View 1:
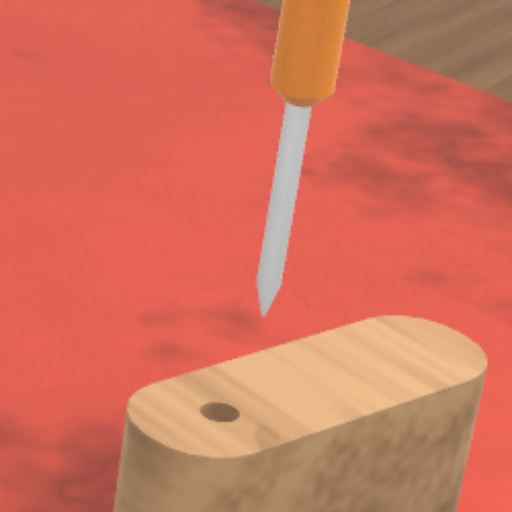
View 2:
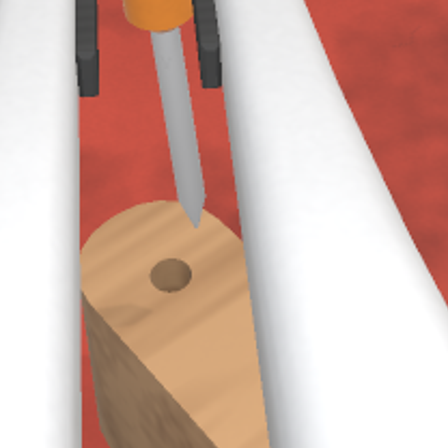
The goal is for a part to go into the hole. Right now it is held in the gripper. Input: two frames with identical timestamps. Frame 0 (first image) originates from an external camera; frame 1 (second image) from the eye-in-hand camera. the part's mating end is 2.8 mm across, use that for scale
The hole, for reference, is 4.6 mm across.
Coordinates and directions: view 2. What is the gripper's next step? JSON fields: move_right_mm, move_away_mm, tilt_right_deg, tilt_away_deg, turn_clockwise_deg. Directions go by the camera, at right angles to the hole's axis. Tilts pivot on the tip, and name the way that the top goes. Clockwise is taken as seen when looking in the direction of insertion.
{"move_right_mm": -3.2, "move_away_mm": 4.0, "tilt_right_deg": 3, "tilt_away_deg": 0, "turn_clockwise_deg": 0}
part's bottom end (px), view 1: (263, 315)
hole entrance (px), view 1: (219, 412)
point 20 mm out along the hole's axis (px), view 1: (243, 255)
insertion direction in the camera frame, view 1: [-0.15, 0.86, 0.50]
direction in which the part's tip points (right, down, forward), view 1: [-0.16, 0.83, 0.54]
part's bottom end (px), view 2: (196, 226)
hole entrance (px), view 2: (170, 275)
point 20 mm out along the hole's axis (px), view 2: (156, 136)
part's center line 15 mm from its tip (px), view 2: (178, 116)
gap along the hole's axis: 11 mm
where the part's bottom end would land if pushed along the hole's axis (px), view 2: (203, 302)
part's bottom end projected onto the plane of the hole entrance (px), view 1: (249, 399)
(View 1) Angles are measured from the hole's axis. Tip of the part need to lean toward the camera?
Yes
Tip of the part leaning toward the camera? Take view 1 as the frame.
No
